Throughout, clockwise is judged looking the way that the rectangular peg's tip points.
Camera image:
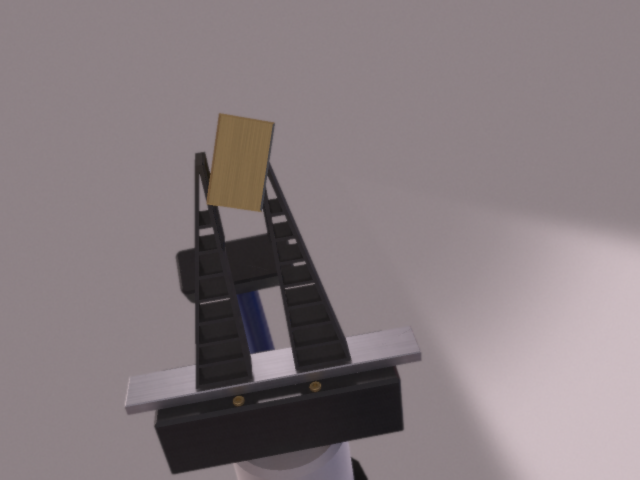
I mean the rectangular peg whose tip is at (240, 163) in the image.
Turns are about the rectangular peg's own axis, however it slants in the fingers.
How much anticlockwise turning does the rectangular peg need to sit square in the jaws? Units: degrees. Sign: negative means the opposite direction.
-19
